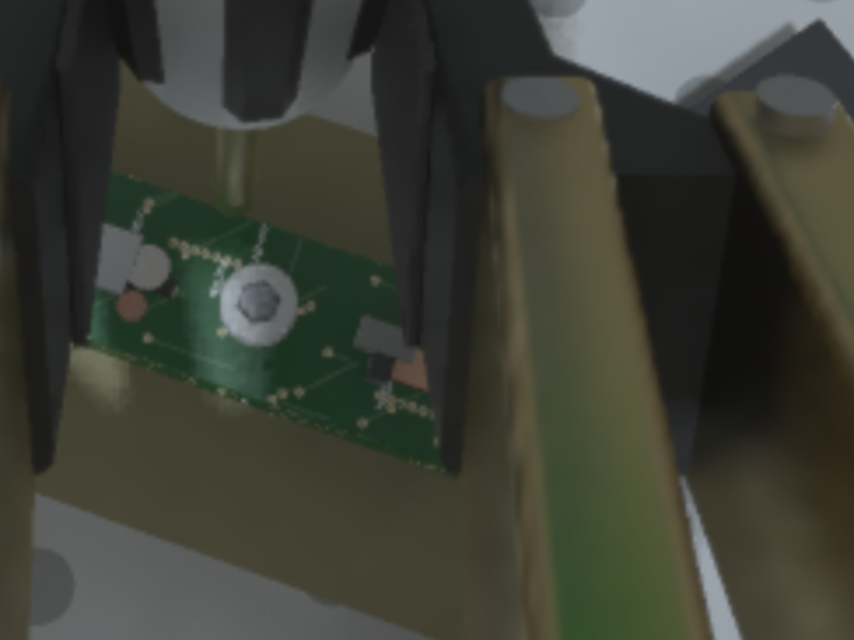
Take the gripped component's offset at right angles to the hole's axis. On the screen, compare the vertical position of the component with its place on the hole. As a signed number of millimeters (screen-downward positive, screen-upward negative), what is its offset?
-12.9 mm

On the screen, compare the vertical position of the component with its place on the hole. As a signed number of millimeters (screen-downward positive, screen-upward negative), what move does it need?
+12.9 mm

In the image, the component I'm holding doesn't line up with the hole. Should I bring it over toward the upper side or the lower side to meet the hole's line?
lower

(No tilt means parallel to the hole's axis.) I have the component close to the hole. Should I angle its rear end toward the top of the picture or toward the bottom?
Bottom

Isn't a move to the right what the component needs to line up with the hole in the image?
Yes

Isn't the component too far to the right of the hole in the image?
No

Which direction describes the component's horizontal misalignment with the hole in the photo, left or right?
Left

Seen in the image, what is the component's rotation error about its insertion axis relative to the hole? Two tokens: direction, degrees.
anticlockwise 19

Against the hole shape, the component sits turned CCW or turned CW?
CCW

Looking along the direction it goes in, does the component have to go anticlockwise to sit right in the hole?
No
